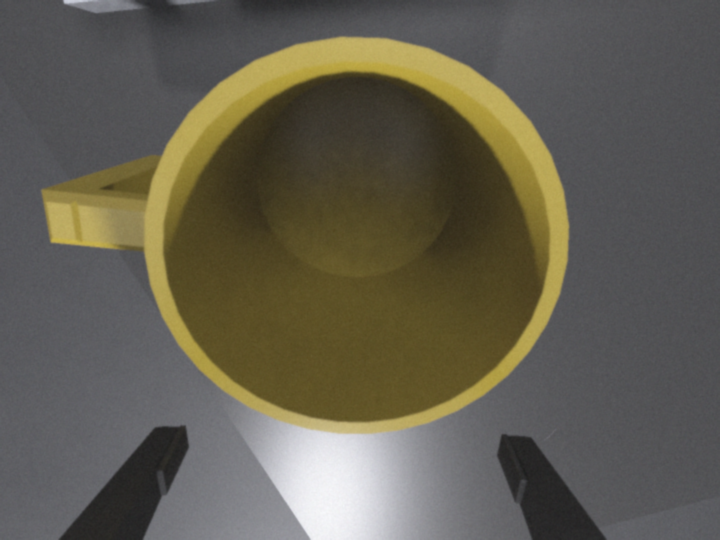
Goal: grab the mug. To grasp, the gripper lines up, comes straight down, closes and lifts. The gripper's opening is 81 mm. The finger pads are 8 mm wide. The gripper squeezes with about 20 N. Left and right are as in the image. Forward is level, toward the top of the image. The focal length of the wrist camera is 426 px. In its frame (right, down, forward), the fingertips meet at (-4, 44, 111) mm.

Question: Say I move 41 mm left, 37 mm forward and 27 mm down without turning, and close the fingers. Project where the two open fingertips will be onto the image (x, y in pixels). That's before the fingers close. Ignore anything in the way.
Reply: (56, 263) and (343, 273)

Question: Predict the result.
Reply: It's held firmly, and lifts cleanly.
